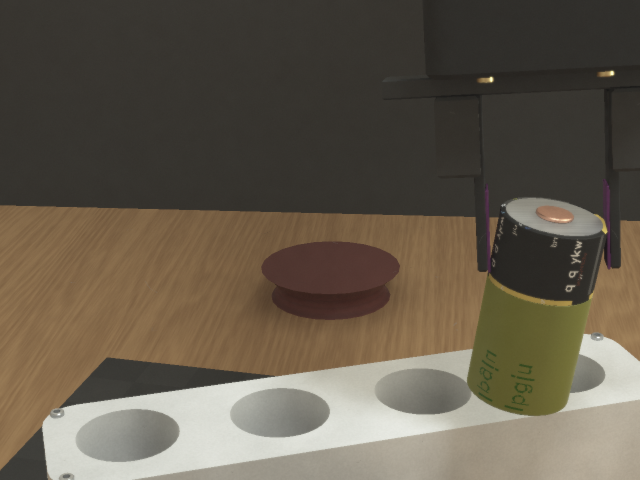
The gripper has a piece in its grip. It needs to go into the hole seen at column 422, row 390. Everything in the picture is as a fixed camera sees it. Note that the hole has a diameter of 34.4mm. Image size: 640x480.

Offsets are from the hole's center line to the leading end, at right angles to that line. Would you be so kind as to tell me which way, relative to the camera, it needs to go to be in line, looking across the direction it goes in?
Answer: Away from the camera
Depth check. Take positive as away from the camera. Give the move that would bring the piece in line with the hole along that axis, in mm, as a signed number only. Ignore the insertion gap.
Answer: +27.7
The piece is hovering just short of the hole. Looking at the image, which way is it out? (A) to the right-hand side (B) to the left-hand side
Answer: A
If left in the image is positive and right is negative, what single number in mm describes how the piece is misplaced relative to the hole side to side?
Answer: -31.6 mm
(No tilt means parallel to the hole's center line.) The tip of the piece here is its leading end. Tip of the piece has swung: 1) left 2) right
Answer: 1
